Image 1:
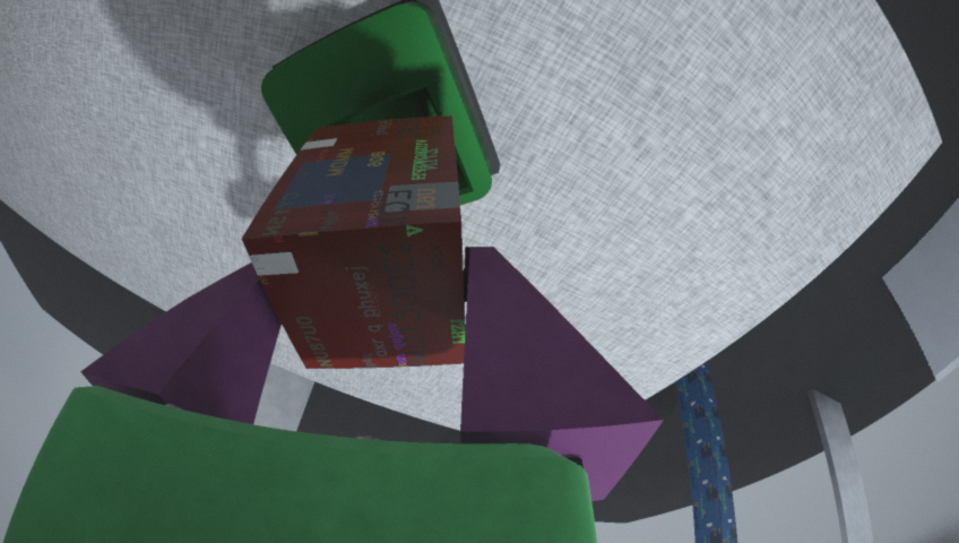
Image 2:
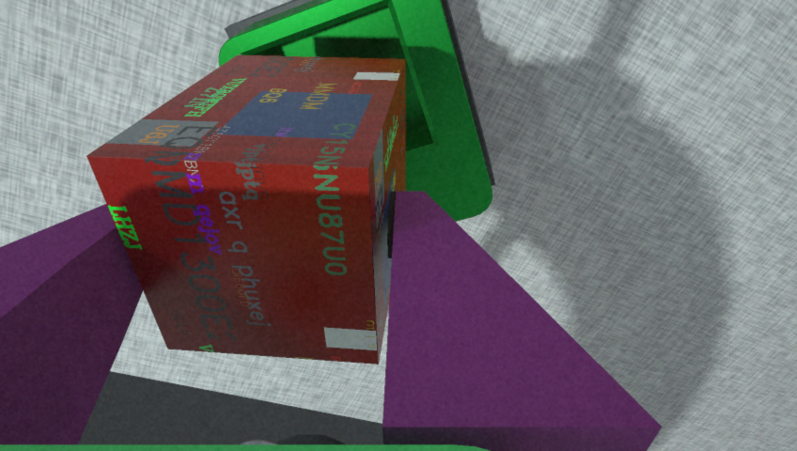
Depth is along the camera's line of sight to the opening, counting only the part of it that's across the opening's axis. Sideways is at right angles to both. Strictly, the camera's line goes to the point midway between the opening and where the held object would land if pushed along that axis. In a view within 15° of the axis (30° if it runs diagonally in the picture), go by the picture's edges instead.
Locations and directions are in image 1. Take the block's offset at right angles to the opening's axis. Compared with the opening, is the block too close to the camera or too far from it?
Too close
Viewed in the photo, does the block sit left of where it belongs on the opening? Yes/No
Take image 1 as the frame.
No
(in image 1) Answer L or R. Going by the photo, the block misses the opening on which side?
R
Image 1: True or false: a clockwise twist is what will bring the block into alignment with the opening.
False
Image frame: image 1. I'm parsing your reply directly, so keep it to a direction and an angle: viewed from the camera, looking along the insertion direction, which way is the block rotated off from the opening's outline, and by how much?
clockwise 19°
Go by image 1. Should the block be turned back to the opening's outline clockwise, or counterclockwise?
counterclockwise
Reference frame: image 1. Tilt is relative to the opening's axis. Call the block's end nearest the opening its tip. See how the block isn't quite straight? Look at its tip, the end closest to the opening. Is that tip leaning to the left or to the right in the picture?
Left
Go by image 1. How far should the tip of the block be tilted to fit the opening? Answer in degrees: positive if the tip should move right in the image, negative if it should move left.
+3°
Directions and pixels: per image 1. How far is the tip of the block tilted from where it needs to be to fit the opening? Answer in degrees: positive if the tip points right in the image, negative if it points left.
-3°
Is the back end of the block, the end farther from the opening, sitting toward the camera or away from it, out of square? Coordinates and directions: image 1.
Toward the camera
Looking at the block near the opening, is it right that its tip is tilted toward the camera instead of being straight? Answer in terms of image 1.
No
